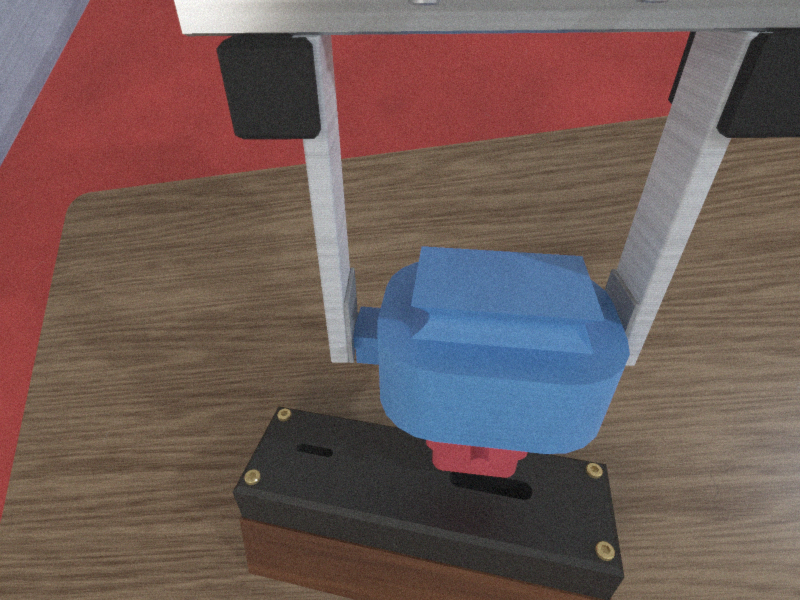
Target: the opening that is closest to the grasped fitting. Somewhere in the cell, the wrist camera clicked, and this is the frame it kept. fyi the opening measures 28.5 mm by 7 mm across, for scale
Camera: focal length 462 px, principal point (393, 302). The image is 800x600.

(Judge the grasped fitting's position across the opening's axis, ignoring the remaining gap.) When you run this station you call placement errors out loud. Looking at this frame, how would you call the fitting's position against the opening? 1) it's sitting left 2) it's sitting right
1
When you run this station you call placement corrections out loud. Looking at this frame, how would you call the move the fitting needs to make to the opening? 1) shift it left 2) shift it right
2
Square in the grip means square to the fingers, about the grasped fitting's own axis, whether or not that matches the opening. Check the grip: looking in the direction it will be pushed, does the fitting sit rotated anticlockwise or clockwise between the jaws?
It sits rotated clockwise between the jaws.
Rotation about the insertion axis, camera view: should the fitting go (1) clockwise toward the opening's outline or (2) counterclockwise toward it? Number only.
1
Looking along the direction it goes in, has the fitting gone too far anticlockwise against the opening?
Yes
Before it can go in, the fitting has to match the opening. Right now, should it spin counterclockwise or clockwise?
clockwise
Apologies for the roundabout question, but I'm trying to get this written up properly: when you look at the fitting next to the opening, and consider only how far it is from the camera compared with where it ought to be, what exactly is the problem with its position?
It's too close to the camera
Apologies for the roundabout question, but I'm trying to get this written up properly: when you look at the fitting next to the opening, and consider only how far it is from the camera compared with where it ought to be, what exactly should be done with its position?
Move it farther from the camera
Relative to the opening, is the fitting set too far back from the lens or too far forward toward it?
Too far forward toward the lens, 2 mm.
